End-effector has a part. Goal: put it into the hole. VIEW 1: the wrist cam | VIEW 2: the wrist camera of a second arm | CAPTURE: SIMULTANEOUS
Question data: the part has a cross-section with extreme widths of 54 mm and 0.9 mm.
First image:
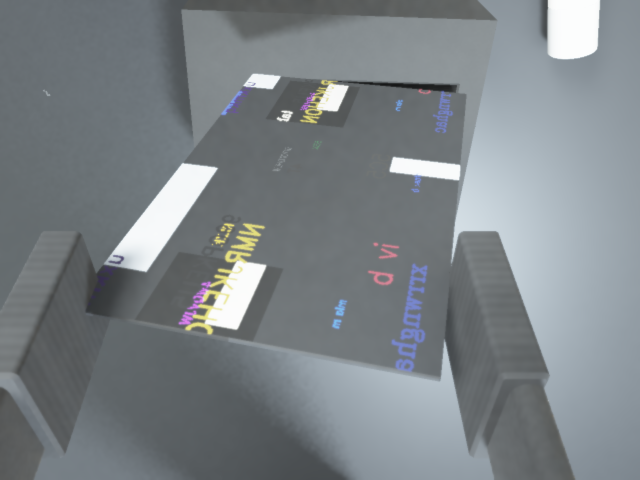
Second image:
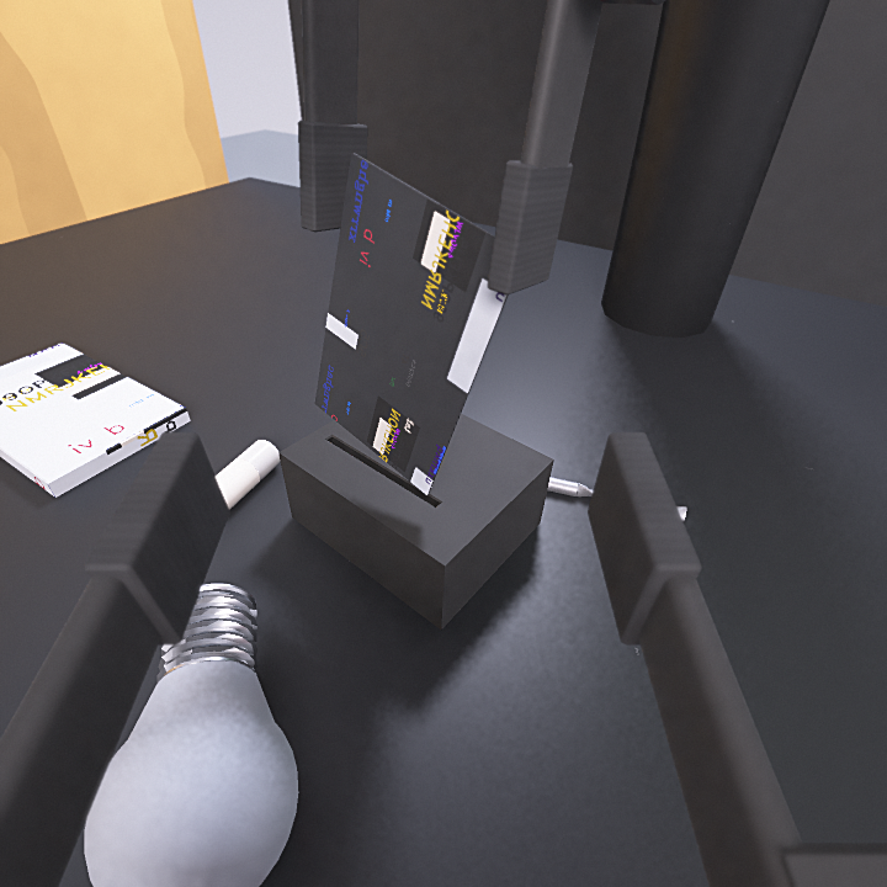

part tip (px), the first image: (356, 84)
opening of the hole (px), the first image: (356, 87)
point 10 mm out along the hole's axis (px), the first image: (358, 100)
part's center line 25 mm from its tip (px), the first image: (335, 132)
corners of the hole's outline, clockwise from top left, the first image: (255, 79), (457, 85), (455, 95), (255, 88)
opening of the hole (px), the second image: (380, 468)
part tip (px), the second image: (369, 447)
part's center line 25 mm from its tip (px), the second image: (383, 393)
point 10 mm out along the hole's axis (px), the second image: (379, 447)
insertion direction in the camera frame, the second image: [-0.03, 0.77, 0.63]
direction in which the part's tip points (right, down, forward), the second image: [-0.27, 0.69, 0.67]
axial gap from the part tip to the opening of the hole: 14.5 mm
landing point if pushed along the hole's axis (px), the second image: (371, 478)
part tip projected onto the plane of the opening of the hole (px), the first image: (352, 65)
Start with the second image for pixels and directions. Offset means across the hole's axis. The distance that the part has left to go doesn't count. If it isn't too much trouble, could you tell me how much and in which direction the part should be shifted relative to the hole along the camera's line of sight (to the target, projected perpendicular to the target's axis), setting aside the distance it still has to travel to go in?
5.0 mm away from the camera
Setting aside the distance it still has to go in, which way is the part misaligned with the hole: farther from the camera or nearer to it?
Nearer
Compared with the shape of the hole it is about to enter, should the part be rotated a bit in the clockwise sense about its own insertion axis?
Yes
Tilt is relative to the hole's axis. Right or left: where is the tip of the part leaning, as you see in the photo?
left
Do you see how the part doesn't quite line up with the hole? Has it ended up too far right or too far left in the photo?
It's ended up too far left.
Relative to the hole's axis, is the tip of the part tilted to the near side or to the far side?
far side
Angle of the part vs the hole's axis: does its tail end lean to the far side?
no
